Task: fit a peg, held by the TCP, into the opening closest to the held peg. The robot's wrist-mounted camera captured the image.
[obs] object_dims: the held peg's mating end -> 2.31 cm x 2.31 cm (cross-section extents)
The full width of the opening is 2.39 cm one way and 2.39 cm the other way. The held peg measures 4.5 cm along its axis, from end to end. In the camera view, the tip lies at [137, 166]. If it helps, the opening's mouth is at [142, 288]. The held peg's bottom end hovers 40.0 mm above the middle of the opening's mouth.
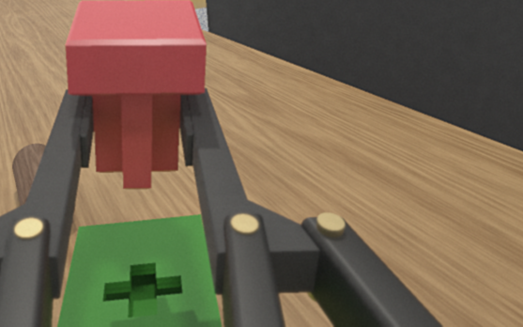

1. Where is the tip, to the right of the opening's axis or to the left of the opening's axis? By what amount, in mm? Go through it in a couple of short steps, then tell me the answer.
Tip at [137, 166], opening at [142, 288]
Gap along the axis ≈ 40.0 mm
Pushed straight in, it lands at [151, 287]
Its miss has a component of 8.2 px to the right
Scale that way ≈ 3.3 px/mm
Offset = 8.2 / 3.3 = 2.5 mm
Final answer: right, 2.5 mm

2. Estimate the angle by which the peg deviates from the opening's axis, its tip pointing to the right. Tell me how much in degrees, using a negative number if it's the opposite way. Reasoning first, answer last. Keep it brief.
Tip at [137, 166]
30 mm back along its center line: [136, 71]
If it were straight, that would be at [125, 66]
The difference has a component of 9.9 px to the right
At about 3.71 px/mm, that's 9.9 / 3.71 = 2.7 mm
Its rear end leans asin(2.7 / 30) = 5° that way, so its tip points to the left
Final answer: -5

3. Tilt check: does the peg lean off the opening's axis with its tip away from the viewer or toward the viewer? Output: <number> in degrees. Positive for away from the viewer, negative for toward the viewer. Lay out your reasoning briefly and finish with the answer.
Tip at [137, 166]
30 mm back along its center line: [136, 71]
If it were straight, that would be at [125, 66]
The difference has a component of 4.8 px toward the viewer
At about 0.97 px/mm, that's 4.8 / 0.97 = 4.9 mm
Its rear end leans asin(4.9 / 30) = 9° that way, so its tip points away from the viewer
Final answer: 9
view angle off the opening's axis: 53 degrees
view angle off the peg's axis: 55 degrees
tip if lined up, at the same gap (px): [128, 167]
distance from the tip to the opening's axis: 2.5 mm
